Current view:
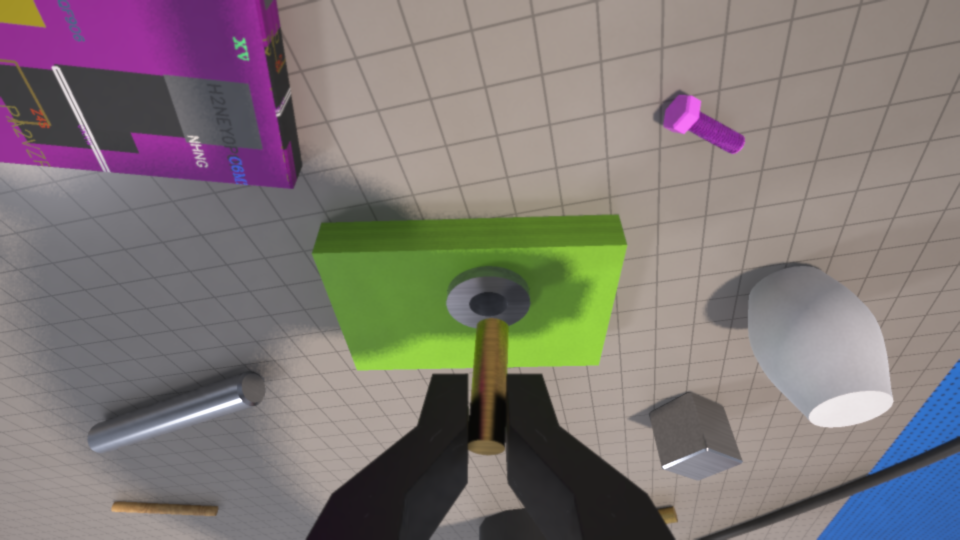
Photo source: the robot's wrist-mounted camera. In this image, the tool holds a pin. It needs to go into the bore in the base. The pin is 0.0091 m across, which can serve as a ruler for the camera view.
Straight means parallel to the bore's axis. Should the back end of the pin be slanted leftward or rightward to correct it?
It should be slanted rightward.
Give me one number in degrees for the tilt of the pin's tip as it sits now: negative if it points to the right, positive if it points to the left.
-4°
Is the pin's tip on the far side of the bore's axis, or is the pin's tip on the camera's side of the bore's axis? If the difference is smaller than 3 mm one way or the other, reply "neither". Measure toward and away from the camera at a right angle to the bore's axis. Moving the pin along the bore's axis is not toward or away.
neither
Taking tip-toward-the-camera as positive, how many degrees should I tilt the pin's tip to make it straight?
-3 degrees
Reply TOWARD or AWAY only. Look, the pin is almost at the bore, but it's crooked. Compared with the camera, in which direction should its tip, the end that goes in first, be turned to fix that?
AWAY
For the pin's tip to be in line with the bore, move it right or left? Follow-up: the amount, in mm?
1.0 mm left
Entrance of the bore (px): (488, 304)
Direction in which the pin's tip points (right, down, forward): [0.06, -0.76, 0.65]
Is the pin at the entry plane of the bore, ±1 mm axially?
No
